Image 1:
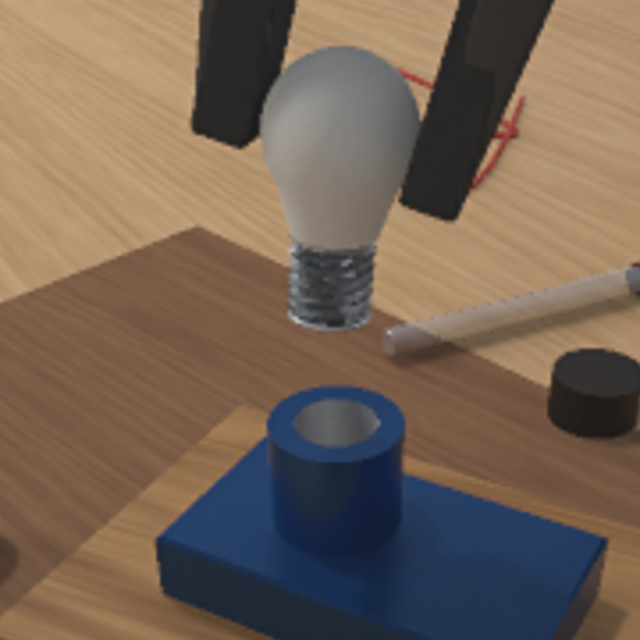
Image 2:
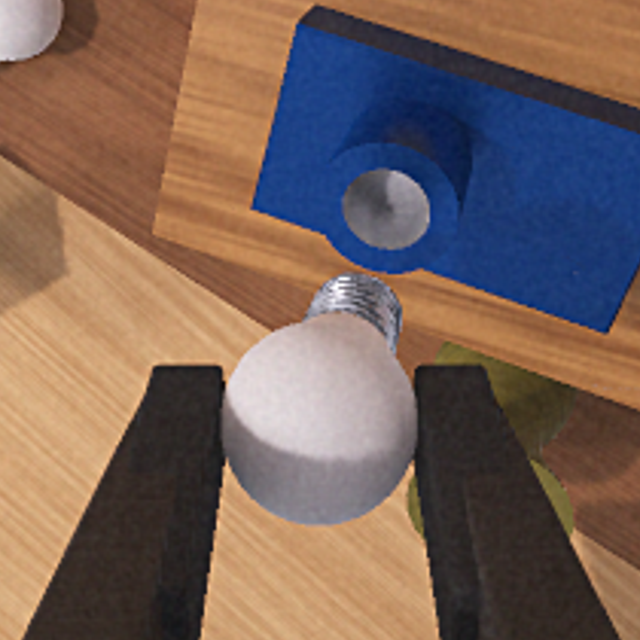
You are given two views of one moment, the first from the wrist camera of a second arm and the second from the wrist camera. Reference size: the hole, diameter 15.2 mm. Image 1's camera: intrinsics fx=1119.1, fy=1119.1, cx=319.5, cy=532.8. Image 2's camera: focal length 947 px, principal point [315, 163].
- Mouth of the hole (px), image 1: [336, 422]
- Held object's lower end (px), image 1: [328, 316]
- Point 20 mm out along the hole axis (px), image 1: [335, 323]
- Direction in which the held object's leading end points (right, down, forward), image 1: [-0.06, 0.82, 0.56]
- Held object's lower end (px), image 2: [357, 312]
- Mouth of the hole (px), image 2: [385, 210]
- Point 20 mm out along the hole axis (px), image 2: [361, 268]
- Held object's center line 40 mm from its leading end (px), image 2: [300, 474]
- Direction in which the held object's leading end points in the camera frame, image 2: [0.20, -0.31, 0.93]
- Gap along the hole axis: 24.1 mm
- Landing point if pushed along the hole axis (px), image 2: [386, 237]
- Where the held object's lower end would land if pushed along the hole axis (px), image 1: [330, 438]
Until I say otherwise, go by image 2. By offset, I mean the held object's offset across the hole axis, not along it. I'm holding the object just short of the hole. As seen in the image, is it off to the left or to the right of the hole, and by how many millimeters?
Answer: To the right, 1.8 mm
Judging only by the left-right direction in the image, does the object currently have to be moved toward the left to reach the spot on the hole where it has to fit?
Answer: Yes
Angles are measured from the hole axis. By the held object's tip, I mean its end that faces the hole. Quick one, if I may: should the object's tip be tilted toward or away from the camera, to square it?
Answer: Toward
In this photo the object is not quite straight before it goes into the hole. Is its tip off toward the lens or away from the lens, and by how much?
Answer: Away from the lens, 6.7°
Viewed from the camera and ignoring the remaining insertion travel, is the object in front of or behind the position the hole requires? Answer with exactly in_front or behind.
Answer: behind
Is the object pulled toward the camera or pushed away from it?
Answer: pushed
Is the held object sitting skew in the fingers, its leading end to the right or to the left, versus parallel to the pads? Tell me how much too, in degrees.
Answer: Right, 11.6°
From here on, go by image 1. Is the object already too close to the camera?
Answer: Yes
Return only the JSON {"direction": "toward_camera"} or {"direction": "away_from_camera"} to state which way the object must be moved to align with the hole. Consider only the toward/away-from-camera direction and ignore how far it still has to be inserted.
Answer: {"direction": "away_from_camera"}
